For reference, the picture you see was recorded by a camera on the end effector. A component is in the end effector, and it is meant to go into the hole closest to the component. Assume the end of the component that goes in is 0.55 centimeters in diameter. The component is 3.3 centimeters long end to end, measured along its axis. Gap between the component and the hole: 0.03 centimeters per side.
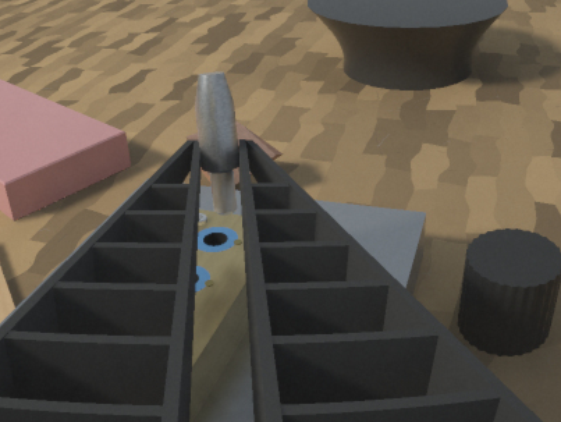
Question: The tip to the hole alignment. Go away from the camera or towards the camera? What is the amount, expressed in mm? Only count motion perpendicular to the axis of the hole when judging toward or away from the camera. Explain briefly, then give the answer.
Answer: Tip at (225, 212), hole at (215, 239)
Gap along the axis ≈ 8.8 mm
Pushed straight in, it lands at (229, 243)
Its miss has a component of 5.9 px towards the camera
Scale that way ≈ 2.29 px/mm
Offset = 5.9 / 2.29 = 2.6 mm
=> 2.6 mm away

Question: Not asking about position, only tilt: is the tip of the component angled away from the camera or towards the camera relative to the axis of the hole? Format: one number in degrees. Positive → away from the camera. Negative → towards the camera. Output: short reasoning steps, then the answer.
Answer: If it were straight, the component would be seen about 59° from end-on
It's seen about 73° from end-on
Its top leans 73 - 59 = 14° away from the camera, so its tip points towards the camera
=> -14

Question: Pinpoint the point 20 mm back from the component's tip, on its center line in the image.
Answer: (216, 128)

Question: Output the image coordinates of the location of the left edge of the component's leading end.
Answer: (217, 213)

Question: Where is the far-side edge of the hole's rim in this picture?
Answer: (214, 232)

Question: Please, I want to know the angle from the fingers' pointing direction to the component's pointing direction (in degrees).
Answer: 99

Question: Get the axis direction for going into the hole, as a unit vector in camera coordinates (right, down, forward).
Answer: [0.09, 0.92, 0.38]

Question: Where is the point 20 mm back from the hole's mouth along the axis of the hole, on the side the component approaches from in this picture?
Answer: (207, 166)

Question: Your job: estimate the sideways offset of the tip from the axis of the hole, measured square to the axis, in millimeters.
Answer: 4.1
